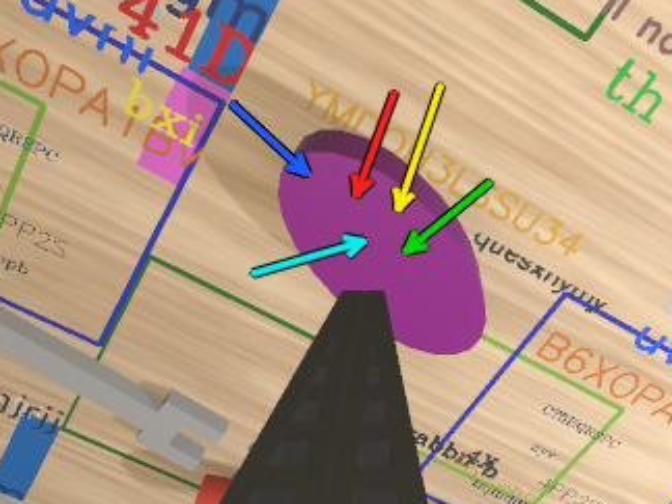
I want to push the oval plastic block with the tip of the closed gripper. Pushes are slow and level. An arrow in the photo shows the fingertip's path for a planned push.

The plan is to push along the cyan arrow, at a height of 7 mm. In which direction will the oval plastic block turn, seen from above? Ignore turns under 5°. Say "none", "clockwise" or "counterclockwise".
none
